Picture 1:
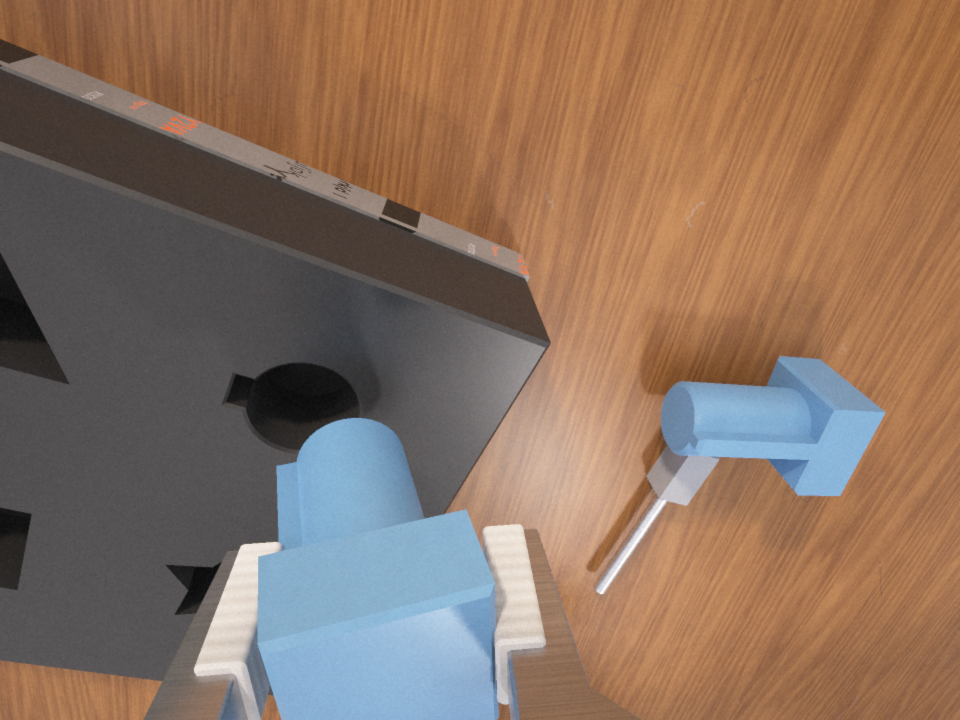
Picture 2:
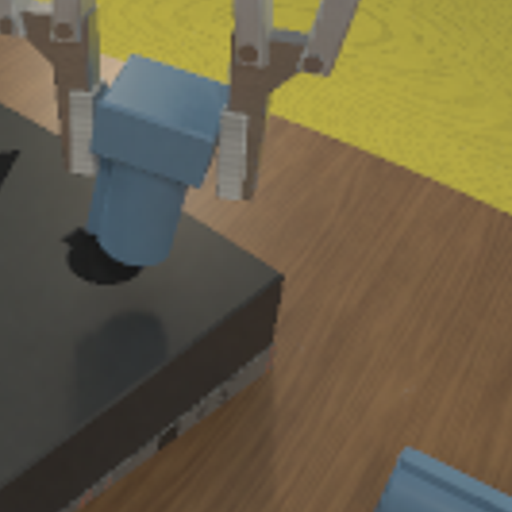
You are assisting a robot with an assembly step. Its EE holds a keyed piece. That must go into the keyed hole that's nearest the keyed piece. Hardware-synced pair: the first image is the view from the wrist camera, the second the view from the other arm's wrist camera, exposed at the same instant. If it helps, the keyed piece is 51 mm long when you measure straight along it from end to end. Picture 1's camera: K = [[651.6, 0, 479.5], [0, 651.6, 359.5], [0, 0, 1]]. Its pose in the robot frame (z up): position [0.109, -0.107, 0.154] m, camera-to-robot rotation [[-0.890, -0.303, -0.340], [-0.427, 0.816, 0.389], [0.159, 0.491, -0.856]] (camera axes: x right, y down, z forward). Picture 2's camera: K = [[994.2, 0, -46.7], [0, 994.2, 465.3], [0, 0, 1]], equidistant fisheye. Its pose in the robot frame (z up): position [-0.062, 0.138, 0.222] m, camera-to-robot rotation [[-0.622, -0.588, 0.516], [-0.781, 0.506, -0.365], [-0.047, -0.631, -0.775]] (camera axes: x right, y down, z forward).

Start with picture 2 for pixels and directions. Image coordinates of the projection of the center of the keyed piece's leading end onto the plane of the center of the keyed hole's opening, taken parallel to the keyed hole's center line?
(132,273)
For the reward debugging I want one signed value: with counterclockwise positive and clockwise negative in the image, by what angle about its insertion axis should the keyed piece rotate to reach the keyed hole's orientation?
-27°
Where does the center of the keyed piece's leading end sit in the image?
(133,244)
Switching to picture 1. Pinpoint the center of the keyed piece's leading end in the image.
(350,458)
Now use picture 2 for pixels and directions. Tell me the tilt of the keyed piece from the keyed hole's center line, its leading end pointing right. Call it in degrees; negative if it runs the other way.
-10
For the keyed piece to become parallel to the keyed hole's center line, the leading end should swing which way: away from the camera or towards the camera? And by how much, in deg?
1° away
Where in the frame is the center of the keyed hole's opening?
(106,256)
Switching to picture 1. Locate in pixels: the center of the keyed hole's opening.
(303,410)
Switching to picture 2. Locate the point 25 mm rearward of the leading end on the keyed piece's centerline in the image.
(151,174)
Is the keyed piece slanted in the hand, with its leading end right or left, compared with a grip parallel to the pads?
Left
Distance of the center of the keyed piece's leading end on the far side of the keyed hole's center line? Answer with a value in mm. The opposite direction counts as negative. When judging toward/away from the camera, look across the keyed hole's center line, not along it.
-7.0
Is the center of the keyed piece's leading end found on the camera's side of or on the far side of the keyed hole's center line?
Camera's side
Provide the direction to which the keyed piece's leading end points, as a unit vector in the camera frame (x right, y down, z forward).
[-0.06, 0.59, 0.80]
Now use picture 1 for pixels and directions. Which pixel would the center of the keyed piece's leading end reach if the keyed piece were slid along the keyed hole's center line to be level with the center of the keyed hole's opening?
(352,423)
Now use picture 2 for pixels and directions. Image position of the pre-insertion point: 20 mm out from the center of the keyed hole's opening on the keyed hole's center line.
(106,203)
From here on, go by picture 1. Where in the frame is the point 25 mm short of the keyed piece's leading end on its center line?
(367,550)
